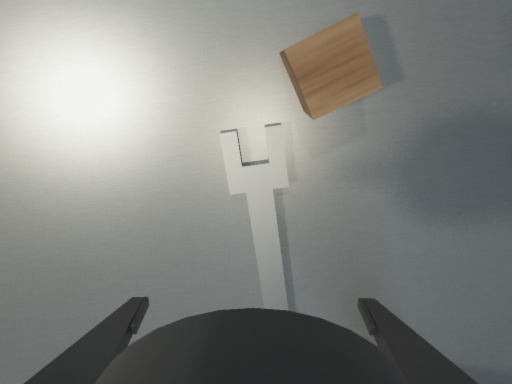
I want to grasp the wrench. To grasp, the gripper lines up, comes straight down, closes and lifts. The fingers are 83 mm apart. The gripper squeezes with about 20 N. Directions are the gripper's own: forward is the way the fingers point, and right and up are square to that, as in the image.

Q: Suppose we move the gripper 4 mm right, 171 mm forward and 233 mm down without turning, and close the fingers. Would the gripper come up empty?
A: Yes

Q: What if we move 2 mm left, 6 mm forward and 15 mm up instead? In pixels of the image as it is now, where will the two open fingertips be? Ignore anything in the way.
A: (145, 258) and (352, 259)

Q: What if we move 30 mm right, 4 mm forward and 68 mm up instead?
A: (221, 127) and (464, 129)
